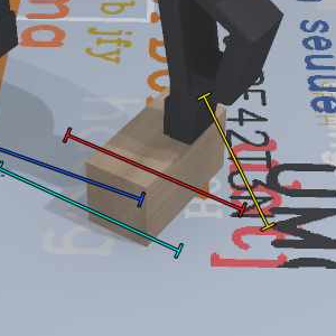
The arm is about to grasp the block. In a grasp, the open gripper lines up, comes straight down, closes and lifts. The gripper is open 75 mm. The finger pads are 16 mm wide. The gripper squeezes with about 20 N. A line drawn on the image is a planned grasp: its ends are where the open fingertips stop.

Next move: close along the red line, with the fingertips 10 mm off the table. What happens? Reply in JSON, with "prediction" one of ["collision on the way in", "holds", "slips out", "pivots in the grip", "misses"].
{"prediction": "holds"}
